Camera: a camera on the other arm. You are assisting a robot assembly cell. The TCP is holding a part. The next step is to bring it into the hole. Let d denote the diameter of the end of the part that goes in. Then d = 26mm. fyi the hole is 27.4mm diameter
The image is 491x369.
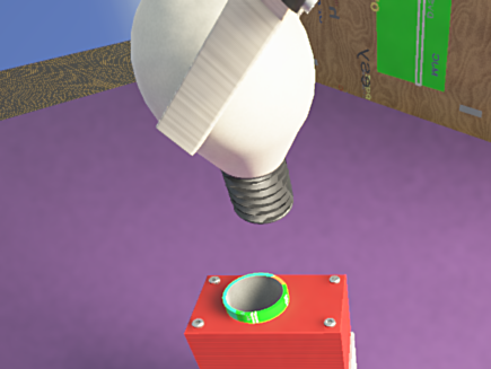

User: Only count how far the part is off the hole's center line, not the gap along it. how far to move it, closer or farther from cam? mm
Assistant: closer, 3.4 mm
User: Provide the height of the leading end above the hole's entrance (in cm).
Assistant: 4.43 cm
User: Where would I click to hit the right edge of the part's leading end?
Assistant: [291, 197]
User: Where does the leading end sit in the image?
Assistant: [264, 203]
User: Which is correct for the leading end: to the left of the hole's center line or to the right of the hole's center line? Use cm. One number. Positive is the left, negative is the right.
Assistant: -1.32
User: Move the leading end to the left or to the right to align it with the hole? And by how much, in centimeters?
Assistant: left, 1.32 cm
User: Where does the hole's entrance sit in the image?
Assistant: [255, 293]
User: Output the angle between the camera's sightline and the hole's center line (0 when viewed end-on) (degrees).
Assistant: 51 deg
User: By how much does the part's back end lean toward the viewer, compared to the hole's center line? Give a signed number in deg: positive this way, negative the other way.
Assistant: 15
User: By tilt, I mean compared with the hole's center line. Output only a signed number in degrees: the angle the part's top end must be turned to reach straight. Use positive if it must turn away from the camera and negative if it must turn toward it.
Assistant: 15
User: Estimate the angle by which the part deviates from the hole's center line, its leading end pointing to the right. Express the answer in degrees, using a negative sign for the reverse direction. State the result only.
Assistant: 3
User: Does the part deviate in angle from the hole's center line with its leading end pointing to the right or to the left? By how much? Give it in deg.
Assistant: right, 3 deg
